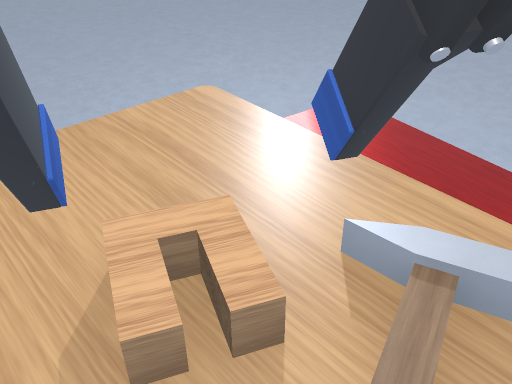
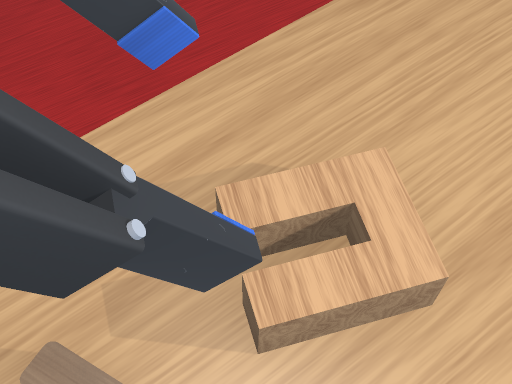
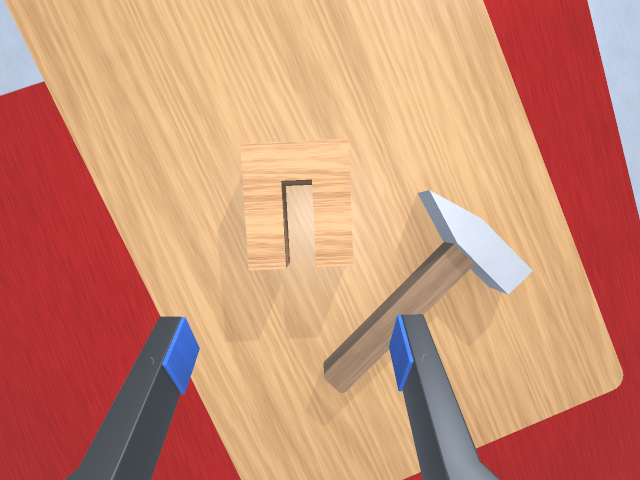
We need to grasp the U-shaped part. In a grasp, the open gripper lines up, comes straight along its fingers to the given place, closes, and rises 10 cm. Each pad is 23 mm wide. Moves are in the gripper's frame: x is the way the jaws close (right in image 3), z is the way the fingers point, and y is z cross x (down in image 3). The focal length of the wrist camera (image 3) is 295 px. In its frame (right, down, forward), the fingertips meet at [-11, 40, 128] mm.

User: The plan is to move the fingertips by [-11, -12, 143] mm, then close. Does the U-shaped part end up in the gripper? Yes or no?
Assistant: No

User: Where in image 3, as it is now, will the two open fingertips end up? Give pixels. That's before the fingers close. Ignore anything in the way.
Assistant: [234, 164] and [344, 163]

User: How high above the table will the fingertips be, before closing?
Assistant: 16 mm
